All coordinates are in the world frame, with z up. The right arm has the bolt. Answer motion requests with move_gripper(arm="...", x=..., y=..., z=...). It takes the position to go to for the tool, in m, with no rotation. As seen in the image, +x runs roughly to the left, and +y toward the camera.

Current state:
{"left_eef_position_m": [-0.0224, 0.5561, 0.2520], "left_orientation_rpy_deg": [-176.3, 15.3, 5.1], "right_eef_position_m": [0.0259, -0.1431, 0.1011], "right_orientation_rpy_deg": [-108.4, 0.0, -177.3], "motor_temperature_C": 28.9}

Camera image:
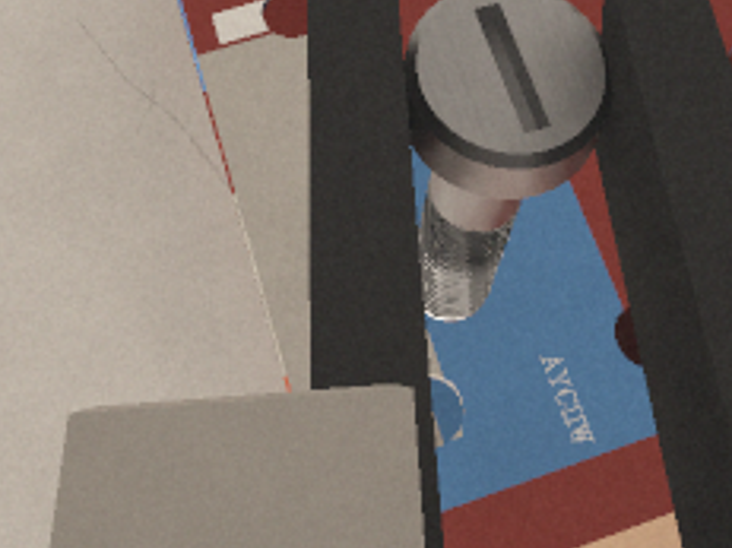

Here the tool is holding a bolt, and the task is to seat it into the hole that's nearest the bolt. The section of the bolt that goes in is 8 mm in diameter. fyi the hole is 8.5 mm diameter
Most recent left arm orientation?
[-176.3, 15.3, 5.1]

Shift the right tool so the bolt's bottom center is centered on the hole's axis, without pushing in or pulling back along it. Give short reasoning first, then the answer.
Now at [0.0259, -0.1431, 0.1011]
Move by [0.0022, 0.0020, 0.0000]
x: 0.0259 + 0.0022 = 0.0281
y: -0.1431 + 0.0020 = -0.1411
z: 0.1011 + 0.0000 = 0.1011
=> move_gripper(arm="right", x=0.0281, y=-0.1411, z=0.1011)
